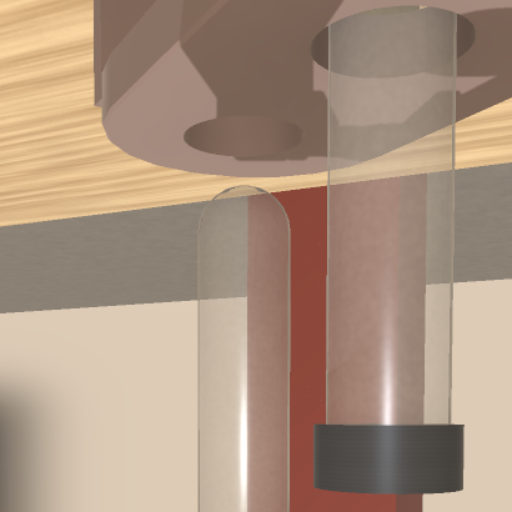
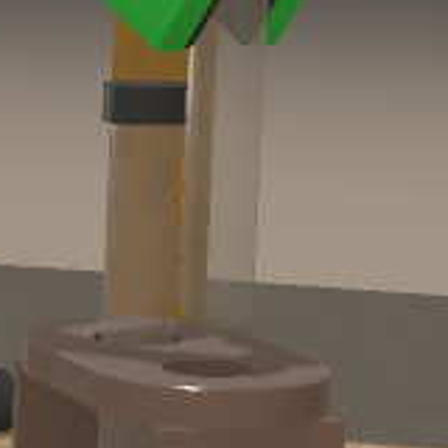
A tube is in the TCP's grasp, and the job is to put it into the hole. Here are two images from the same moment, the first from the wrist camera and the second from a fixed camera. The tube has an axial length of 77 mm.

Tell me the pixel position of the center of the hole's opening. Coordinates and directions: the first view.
[243, 137]

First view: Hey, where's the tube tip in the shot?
[244, 187]

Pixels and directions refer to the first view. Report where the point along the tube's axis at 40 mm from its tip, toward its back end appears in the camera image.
[243, 494]

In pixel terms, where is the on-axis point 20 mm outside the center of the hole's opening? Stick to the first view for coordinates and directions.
[243, 294]

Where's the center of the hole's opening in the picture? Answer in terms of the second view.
[209, 368]

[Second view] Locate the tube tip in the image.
[214, 331]

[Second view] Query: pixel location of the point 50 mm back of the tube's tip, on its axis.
[228, 14]

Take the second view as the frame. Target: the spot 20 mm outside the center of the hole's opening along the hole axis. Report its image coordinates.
[214, 244]

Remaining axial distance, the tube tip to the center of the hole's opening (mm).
6.2 mm

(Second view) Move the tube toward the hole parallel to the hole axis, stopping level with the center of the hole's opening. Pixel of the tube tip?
[212, 369]

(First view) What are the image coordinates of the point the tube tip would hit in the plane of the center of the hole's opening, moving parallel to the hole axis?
[244, 139]

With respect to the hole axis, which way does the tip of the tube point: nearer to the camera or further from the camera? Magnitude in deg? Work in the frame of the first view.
0°

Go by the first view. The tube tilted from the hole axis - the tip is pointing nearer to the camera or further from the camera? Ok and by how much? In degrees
0°
